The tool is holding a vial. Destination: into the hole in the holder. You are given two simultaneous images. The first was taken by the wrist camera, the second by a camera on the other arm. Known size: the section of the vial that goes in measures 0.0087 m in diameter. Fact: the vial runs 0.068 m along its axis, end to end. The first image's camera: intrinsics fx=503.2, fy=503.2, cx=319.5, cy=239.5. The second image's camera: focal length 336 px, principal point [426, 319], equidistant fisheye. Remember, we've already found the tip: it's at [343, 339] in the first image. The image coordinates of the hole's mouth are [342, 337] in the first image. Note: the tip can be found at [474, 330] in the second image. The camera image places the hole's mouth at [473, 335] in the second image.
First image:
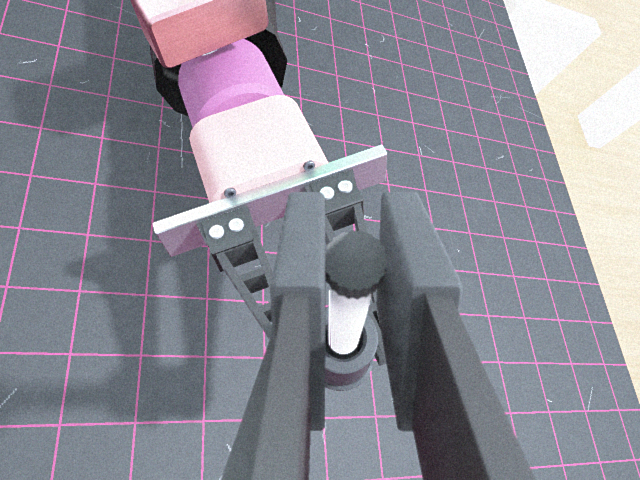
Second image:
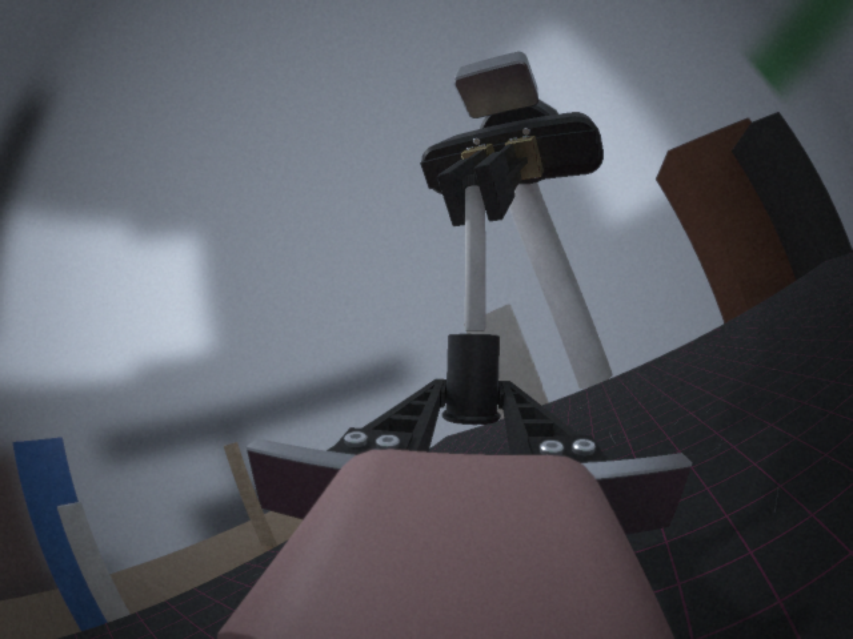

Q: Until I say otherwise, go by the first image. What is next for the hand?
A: It's lined up and straight, so guide it straight in.
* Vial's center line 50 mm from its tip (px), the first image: [350, 290]
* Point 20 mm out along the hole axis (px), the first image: [345, 321]
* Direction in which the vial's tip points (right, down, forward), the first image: [0.01, 0.38, 0.92]
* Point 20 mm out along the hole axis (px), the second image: [474, 286]
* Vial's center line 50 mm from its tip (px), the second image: [475, 215]
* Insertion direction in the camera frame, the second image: [-0.03, 1.00, -0.09]
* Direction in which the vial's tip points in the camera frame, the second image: [-0.03, 1.00, -0.09]
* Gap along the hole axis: 2 mm
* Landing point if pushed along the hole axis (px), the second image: [474, 335]
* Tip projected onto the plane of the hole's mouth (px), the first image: [342, 340]
